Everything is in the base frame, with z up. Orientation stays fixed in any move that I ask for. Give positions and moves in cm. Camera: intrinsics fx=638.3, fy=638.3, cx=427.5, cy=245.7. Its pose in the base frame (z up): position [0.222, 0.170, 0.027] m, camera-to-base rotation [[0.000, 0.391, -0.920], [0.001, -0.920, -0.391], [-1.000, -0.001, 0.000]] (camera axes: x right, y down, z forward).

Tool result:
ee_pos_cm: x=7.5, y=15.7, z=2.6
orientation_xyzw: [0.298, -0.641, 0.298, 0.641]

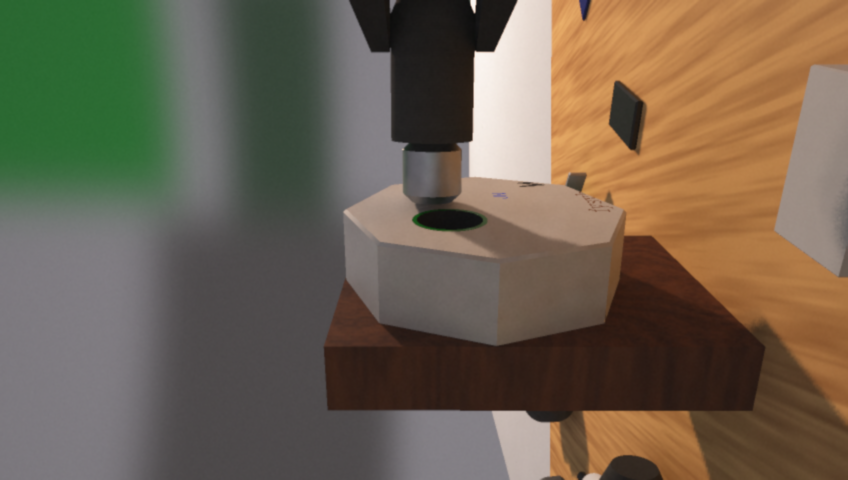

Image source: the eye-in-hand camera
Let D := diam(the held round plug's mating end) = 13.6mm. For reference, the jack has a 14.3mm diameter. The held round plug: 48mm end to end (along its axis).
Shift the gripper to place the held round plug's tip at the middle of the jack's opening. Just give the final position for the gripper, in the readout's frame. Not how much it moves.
x=8.8, y=15.7, z=2.2
